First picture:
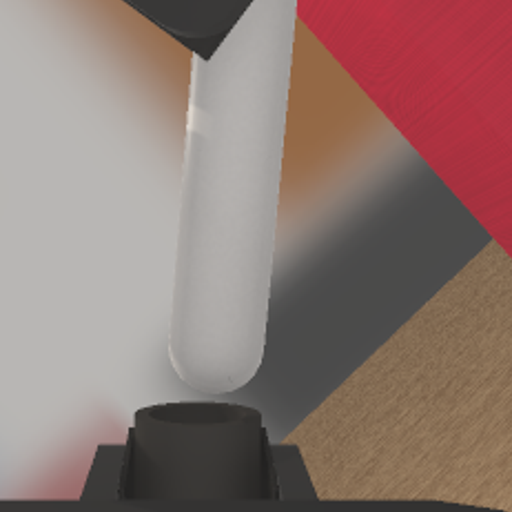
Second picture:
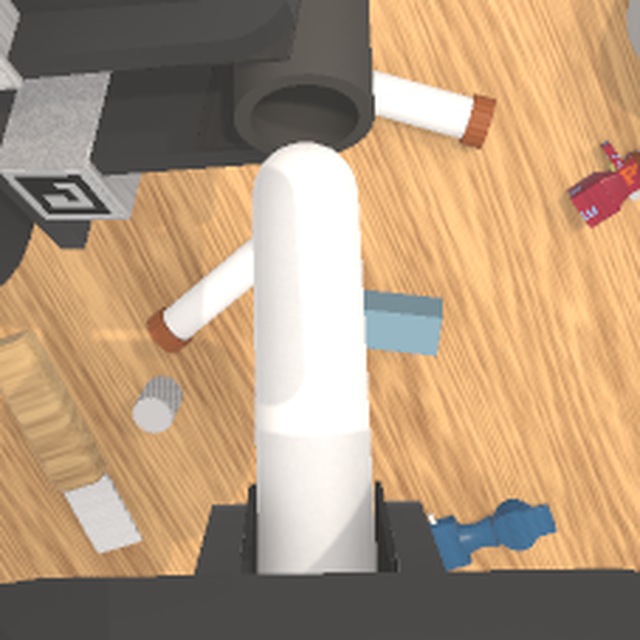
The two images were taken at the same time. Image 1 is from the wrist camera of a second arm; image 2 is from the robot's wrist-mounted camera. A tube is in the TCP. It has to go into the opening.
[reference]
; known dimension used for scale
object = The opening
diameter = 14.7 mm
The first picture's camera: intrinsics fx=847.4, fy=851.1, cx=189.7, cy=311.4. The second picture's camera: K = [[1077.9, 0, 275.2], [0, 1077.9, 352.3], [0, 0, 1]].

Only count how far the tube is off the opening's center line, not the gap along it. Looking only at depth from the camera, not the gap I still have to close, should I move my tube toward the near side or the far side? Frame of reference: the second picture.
Toward the near side.

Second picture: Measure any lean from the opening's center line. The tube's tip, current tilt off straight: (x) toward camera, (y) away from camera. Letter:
x

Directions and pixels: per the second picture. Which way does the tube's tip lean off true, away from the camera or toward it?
Toward

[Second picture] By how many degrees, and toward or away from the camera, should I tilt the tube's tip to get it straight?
5.0 degrees, away from the camera.
